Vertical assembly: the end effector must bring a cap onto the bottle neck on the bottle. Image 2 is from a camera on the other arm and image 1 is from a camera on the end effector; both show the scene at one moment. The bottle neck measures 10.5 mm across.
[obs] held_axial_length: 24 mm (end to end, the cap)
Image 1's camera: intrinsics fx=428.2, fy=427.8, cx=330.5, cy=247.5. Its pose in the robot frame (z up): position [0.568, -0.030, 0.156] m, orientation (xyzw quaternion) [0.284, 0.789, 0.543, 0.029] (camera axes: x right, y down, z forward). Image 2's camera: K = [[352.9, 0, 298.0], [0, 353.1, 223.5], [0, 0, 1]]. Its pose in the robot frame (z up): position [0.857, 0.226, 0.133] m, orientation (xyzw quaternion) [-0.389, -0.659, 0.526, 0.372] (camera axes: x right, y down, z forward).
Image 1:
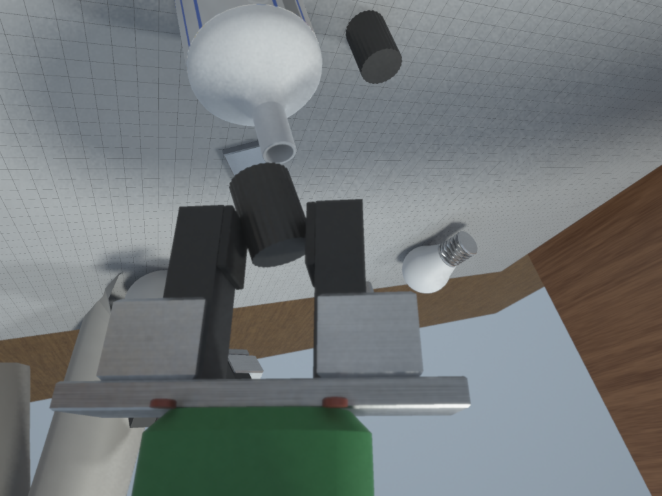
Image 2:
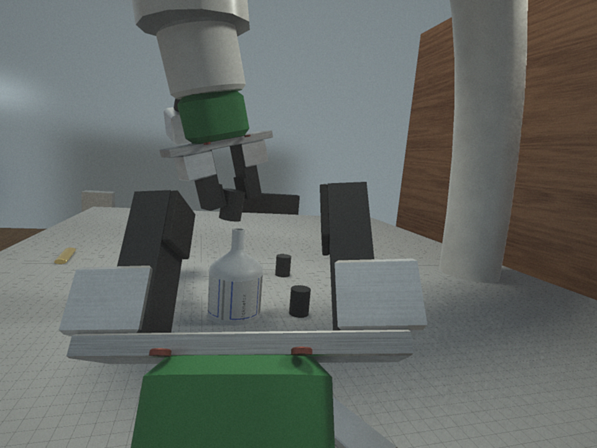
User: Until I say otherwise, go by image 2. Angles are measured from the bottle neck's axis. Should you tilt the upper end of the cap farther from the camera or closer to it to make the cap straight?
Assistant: farther
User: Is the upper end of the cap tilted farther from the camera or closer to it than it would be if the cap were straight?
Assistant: closer
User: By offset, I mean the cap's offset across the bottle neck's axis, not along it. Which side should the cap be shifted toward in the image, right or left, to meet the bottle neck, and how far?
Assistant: Right, 7.5 mm
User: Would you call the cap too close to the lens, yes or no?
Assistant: Yes
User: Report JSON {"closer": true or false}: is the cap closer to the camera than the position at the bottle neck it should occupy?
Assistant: {"closer": true}
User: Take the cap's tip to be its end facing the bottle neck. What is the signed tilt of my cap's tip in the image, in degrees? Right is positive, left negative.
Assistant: -6°
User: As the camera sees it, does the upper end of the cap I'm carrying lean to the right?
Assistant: Yes
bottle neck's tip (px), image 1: [279, 153]
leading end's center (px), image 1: [259, 180]
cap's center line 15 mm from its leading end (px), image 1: [274, 225]
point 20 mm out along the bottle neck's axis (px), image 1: [294, 209]
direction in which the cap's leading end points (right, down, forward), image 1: [-0.34, -0.88, 0.33]
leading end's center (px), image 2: [229, 218]
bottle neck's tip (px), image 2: [238, 229]
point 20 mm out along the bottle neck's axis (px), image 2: [239, 205]
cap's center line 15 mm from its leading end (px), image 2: [232, 200]
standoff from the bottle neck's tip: 8.8 mm
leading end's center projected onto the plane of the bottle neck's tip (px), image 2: [229, 229]
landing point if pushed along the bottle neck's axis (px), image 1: [253, 156]
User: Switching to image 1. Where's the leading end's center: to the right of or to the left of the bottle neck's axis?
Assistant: left
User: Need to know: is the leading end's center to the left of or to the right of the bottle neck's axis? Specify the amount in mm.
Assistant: 7.7 mm left
